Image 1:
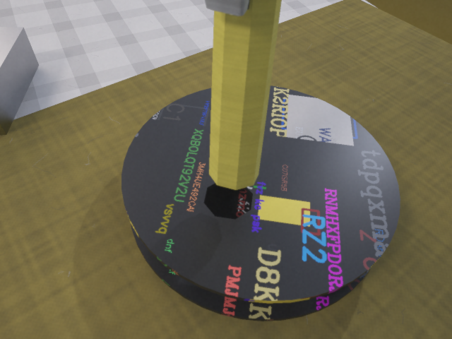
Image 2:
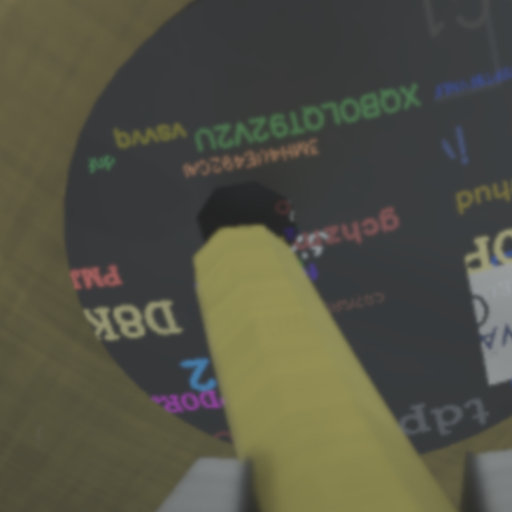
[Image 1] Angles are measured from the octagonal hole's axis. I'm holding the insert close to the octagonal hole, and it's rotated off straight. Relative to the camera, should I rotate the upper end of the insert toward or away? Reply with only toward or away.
toward
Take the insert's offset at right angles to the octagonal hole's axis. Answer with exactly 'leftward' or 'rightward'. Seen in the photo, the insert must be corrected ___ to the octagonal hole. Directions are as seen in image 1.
leftward
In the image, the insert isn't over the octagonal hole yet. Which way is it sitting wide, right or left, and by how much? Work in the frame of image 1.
Right, 1 mm
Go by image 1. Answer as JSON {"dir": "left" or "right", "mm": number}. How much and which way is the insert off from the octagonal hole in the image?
{"dir": "right", "mm": 1}
